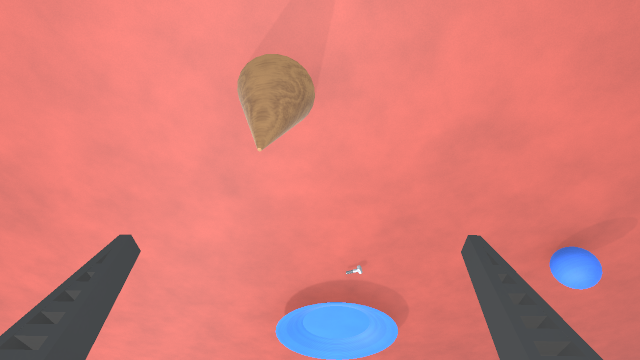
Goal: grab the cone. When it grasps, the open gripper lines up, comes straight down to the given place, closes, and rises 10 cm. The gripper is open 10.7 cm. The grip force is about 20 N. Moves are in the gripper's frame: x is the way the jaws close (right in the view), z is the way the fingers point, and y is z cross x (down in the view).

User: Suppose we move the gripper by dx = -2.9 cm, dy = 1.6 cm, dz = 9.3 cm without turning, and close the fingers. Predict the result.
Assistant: It's held firmly, and lifts cleanly.

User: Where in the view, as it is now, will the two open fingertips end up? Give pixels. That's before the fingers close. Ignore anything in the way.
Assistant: [171, 136] and [352, 135]

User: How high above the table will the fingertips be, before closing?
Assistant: 6.5 cm
